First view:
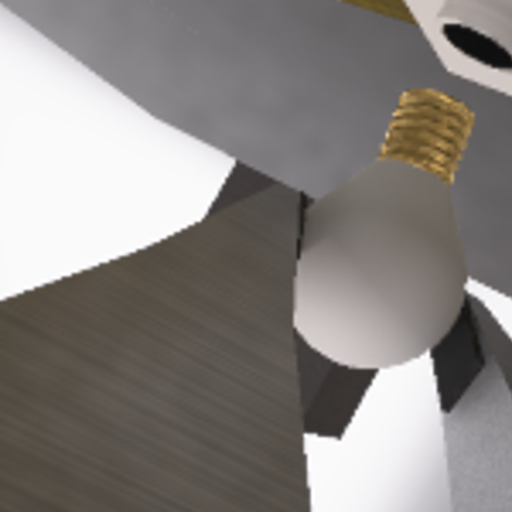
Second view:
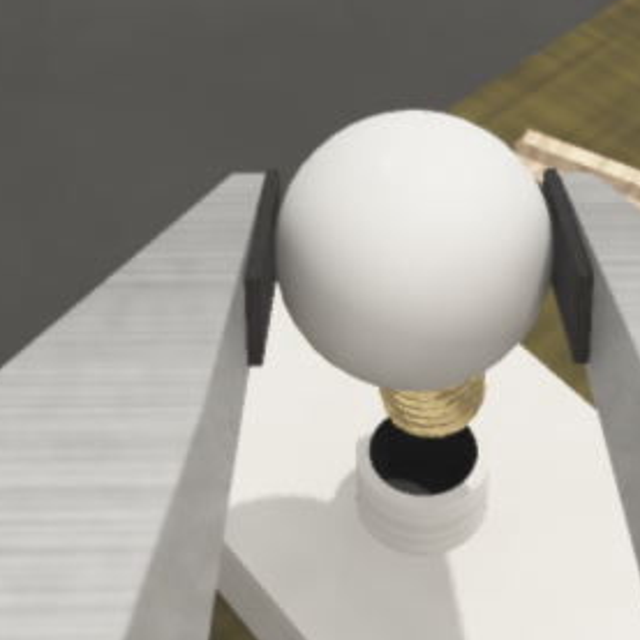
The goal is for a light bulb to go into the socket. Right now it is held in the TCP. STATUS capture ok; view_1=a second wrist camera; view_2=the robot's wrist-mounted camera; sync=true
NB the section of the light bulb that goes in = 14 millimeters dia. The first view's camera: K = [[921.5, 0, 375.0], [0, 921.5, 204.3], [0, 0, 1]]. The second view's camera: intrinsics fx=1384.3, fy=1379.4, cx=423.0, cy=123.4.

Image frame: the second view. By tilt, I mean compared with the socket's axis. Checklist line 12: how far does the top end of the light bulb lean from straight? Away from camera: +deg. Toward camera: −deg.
-10°
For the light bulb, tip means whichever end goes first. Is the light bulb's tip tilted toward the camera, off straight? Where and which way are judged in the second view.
No.
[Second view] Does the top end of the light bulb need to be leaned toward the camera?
No
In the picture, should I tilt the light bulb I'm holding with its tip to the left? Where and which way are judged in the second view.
Yes
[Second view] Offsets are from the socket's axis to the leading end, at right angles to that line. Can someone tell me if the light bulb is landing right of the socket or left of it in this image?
It's landing right of it.
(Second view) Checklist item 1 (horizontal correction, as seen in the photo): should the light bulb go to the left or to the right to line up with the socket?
Left
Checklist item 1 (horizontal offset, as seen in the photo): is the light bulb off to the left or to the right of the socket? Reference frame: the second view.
Right
